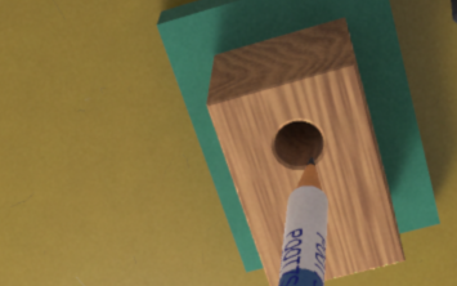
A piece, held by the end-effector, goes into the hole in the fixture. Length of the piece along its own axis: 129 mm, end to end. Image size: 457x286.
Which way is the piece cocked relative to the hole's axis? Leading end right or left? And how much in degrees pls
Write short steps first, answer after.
Leading end at (311, 158)
50 mm back along its center line: (302, 274)
If it were straight, that would be at (319, 257)
The difference has a component of 18.5 px left
At about 4.65 px/mm, that's 18.5 / 4.65 = 4.0 mm
Its tail end leans asin(4.0 / 50) = 5° that way, so its leading end points right
Answer: Right, 5°
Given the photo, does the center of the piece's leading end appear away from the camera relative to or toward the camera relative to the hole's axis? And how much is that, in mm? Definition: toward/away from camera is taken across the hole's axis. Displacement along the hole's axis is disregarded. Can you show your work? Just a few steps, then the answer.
Leading end at (311, 158), hole at (299, 144)
Gap along the axis ≈ 8.4 mm
Pushed straight in, it lands at (310, 145)
Its miss has a component of 1.5 px away from the camera
Scale that way ≈ 3.47 px/mm
Offset = 1.5 / 3.47 = 0.4 mm
Answer: Away, 0.4 mm
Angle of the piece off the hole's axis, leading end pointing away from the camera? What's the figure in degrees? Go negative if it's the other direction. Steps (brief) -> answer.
Leading end at (311, 158)
50 mm back along its center line: (302, 274)
If it were straight, that would be at (319, 257)
The difference has a component of 17.1 px away from the camera
At about 3.97 px/mm, that's 17.1 / 3.97 = 4.3 mm
Its tail end leans asin(4.3 / 50) = 5° that way, so its leading end points toward the camera
Answer: -5
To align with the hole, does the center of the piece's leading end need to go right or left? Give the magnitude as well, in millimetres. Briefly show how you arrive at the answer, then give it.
Leading end at (311, 158), hole at (299, 144)
Gap along the axis ≈ 8.4 mm
Pushed straight in, it lands at (310, 145)
Its miss has a component of 11.5 px right
Scale that way ≈ 3.76 px/mm
Offset = 11.5 / 3.76 = 3.1 mm
Answer: Left, 3.1 mm
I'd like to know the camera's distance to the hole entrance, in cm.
25.5 cm
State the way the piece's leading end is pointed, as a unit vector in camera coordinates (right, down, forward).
[0.08, -0.60, 0.79]
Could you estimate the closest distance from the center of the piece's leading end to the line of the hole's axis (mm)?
3.1 mm
